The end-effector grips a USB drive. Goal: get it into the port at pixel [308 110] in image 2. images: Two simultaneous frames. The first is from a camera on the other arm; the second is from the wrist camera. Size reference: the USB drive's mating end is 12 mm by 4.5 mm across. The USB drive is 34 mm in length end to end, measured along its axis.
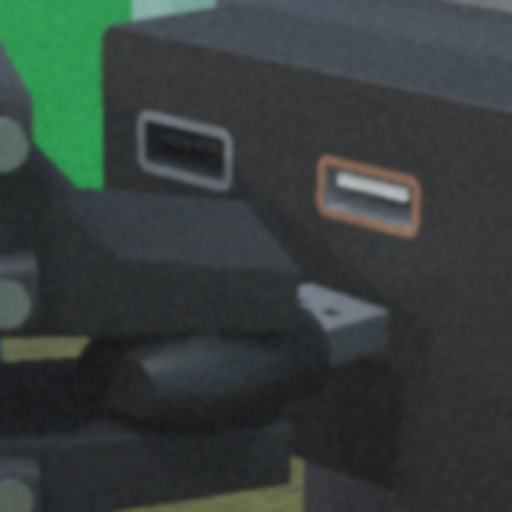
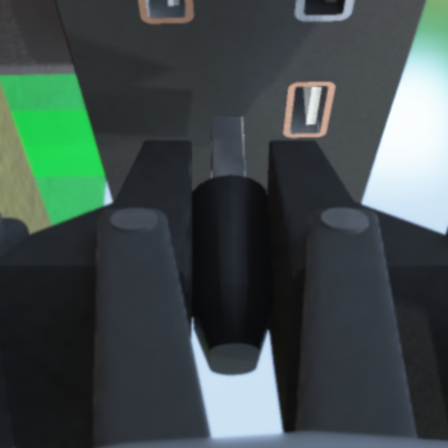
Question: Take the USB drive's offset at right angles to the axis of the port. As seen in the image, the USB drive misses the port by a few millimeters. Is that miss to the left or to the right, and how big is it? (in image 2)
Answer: To the left, 12 mm

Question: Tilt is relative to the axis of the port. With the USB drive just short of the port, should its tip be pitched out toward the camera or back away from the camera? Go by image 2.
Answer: Out toward the camera
